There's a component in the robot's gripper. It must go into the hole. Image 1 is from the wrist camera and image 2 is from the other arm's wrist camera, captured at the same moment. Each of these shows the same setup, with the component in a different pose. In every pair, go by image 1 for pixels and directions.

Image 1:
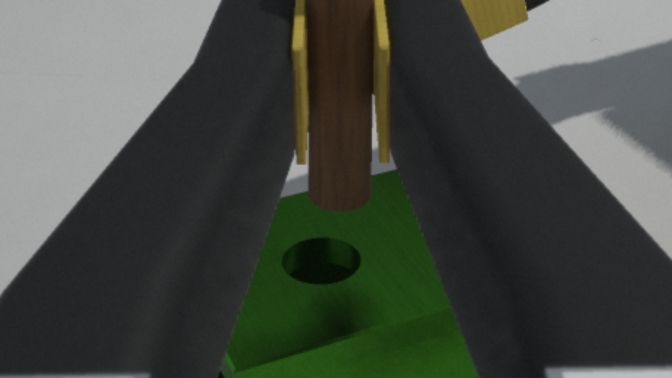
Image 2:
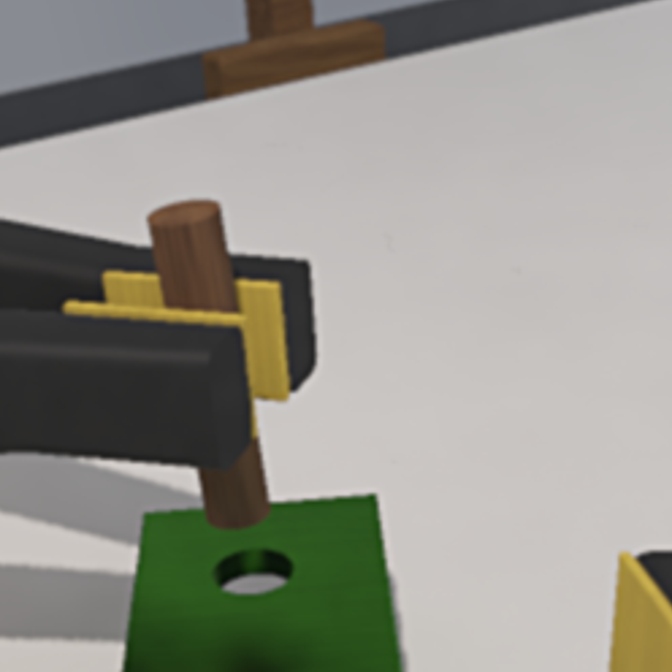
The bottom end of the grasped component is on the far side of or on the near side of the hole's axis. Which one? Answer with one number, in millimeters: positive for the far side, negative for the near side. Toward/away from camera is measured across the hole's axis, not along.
0.3
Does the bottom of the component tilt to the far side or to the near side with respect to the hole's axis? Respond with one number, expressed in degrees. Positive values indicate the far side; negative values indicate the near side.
3
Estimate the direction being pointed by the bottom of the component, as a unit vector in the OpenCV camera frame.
[0.00, 0.90, 0.43]

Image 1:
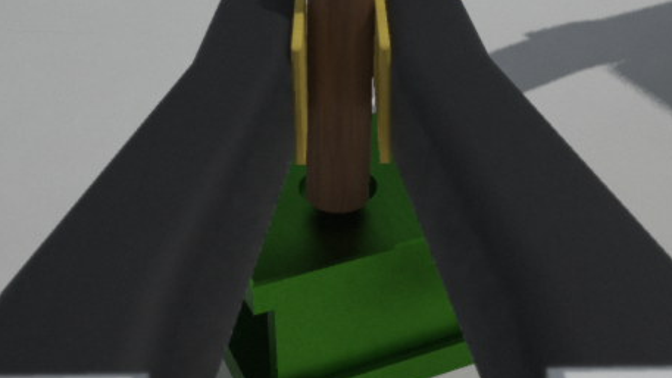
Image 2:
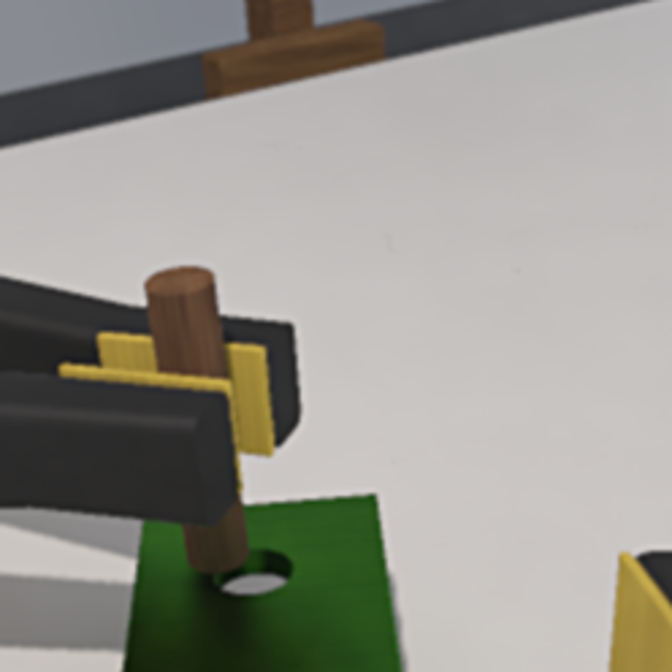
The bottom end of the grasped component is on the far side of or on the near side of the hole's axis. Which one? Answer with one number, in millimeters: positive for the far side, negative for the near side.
-5.3
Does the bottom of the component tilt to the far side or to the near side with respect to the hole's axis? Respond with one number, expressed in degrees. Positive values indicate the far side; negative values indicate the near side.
-1
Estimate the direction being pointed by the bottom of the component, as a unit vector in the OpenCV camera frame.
[-0.01, 0.93, 0.38]

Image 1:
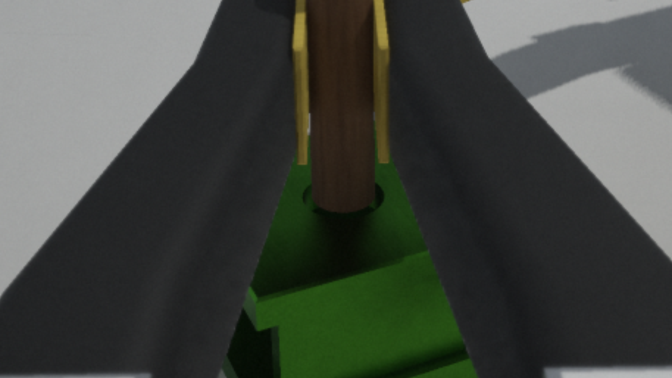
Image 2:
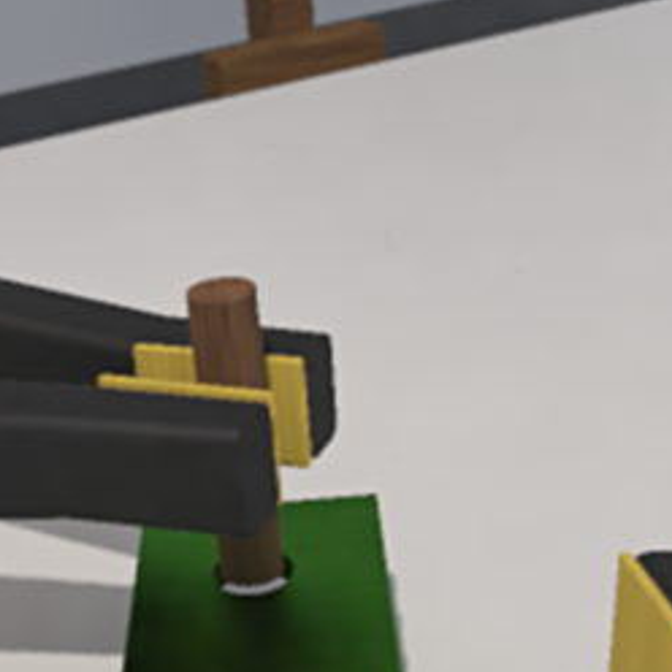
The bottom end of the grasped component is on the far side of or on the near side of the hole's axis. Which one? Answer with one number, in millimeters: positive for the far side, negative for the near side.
0.0
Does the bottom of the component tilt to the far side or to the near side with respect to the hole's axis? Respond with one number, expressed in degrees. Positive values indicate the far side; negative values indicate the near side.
0
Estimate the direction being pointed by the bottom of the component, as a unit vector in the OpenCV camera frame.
[0.02, 0.92, 0.39]

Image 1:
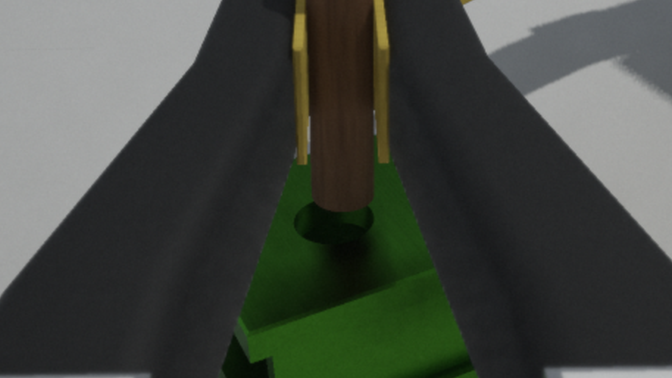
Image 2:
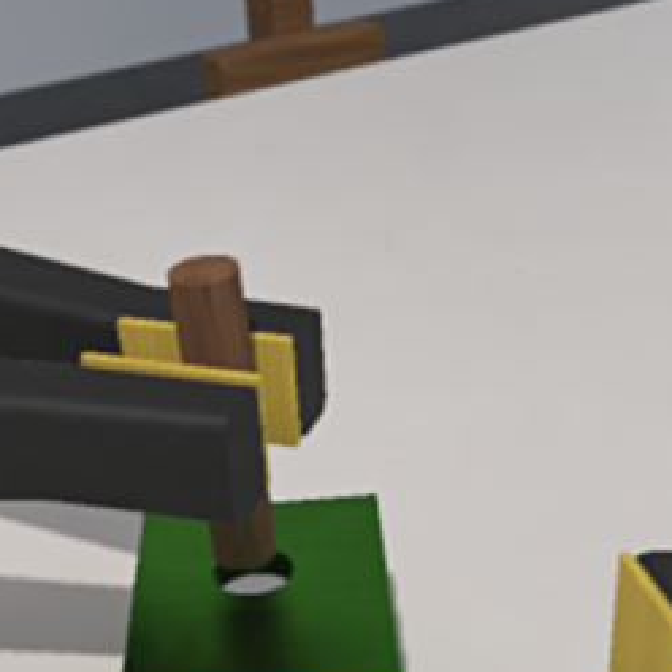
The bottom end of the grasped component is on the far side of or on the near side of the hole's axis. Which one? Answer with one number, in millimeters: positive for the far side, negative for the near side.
-0.1
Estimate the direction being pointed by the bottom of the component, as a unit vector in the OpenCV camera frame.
[0.02, 0.91, 0.41]

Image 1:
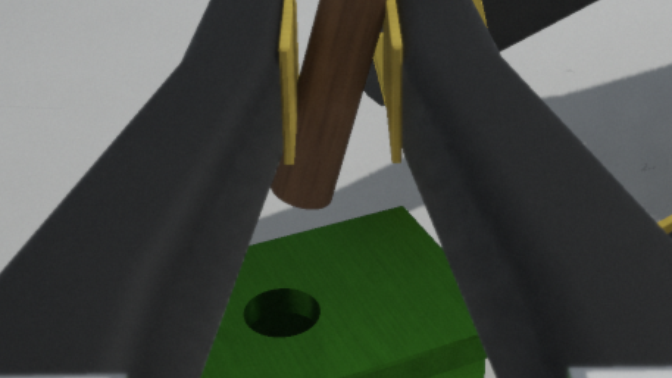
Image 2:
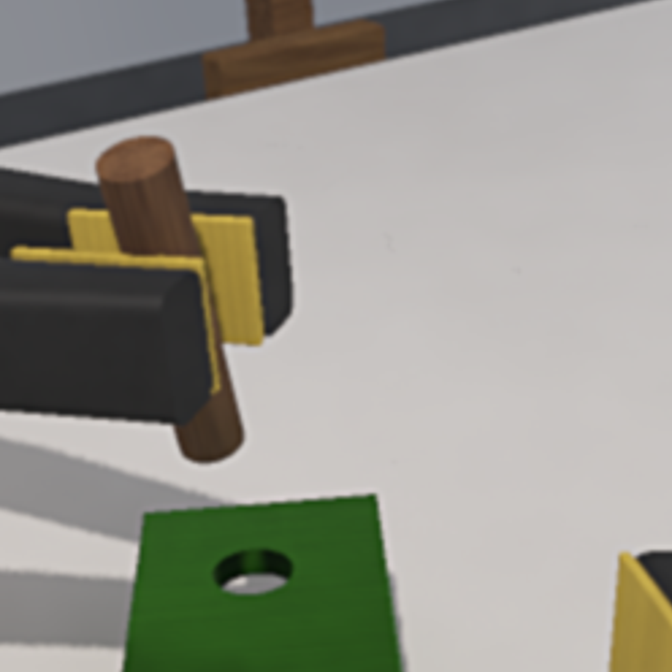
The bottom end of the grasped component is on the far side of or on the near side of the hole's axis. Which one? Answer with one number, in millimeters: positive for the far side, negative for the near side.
-2.1
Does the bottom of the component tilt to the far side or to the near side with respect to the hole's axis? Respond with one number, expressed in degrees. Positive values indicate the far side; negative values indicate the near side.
0
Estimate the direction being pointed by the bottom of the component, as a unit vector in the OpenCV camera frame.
[-0.24, 0.90, 0.36]
